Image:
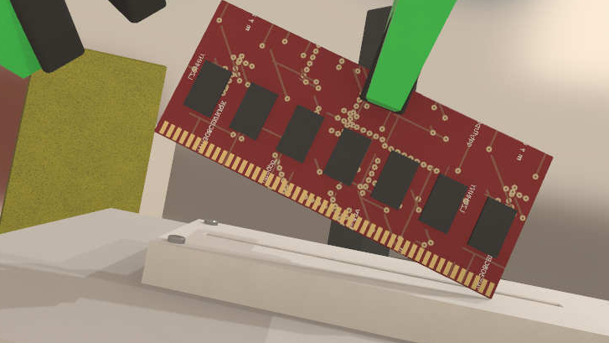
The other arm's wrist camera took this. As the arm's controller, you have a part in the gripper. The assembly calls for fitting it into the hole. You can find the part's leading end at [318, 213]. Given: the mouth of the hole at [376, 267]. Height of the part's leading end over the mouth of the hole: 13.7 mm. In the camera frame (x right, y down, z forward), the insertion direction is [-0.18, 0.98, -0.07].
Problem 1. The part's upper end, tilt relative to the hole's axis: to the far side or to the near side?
far side
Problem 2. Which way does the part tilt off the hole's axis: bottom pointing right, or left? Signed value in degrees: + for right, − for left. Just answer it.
-16
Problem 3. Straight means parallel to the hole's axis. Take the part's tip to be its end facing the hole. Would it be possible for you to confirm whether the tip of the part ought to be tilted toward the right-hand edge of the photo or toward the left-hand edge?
It ought to be tilted toward the right-hand edge.
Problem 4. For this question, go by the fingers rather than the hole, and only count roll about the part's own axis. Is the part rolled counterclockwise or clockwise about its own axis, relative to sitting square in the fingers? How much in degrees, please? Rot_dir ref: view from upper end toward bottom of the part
counterclockwise, 1°
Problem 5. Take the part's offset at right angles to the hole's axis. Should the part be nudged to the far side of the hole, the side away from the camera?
Yes
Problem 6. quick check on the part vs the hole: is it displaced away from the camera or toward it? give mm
toward the camera, 15.0 mm
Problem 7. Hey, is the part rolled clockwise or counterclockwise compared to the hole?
counterclockwise
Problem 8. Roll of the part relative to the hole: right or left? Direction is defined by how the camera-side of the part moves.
right
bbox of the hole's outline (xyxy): [206, 233, 559, 306]
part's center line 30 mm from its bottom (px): [366, 112]
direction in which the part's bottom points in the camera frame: [-0.44, 0.89, -0.10]
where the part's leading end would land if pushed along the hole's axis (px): [309, 264]
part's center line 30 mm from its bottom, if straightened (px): [337, 102]
